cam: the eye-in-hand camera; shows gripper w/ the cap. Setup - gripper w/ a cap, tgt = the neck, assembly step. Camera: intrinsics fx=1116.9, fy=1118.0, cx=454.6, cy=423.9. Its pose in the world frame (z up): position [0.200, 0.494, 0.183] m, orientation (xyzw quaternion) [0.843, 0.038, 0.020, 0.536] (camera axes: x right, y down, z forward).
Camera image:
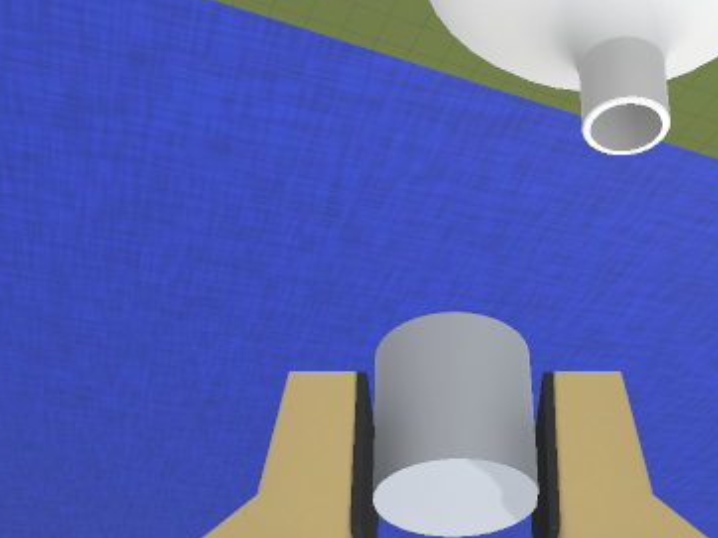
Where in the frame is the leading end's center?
(452, 357)

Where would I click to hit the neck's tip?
(626, 128)

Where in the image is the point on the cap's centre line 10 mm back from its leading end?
(454, 436)

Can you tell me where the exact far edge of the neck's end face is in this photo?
(624, 155)

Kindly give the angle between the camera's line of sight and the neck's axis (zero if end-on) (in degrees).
50

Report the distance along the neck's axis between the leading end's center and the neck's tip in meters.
0.0359 m

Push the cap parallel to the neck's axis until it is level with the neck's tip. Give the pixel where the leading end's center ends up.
(454, 98)

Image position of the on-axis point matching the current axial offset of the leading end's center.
(644, 380)

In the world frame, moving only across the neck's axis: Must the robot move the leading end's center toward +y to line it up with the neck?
no

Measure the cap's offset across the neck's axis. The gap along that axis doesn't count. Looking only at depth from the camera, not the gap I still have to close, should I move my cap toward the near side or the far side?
Toward the far side.

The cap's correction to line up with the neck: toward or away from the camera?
Away

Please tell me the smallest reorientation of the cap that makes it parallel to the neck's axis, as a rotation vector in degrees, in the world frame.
[7, -1, 0]

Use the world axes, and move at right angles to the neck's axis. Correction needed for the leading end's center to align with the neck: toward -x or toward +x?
+x

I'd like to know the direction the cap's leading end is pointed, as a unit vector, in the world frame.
[-0.02, -0.12, -0.99]

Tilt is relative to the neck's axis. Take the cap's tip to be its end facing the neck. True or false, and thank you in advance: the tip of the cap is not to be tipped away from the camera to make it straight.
True

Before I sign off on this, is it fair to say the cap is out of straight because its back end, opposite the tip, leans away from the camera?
No
